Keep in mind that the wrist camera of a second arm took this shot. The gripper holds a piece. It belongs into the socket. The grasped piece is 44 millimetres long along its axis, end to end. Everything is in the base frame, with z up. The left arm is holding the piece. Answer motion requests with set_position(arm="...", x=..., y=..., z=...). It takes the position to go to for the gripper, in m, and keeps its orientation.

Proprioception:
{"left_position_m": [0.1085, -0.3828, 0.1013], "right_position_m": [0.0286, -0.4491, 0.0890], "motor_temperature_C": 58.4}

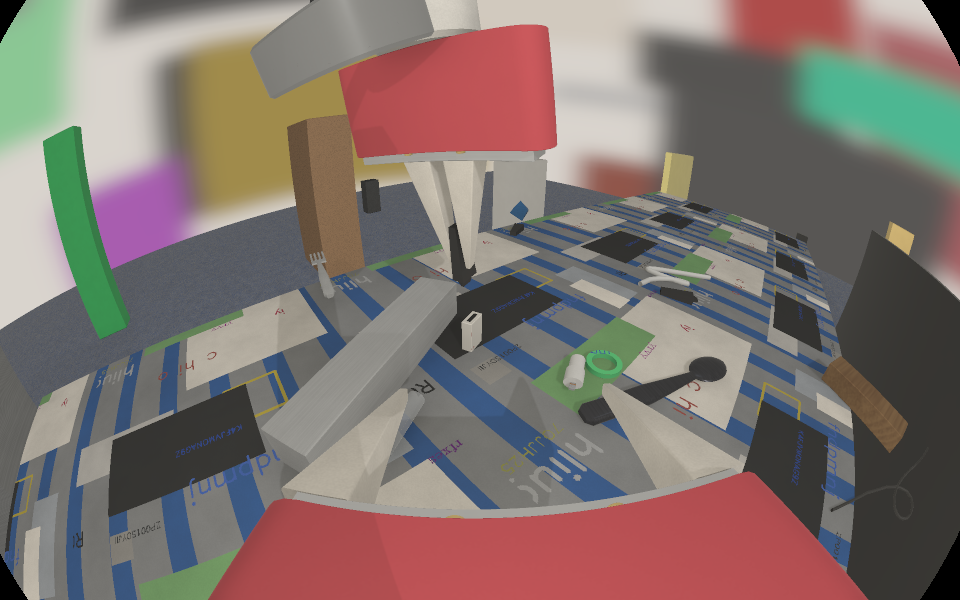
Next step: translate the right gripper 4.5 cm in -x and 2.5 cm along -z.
set_position(arm="right", x=-0.0164, y=-0.4491, z=0.0640)

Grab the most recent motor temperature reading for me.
58.4 C
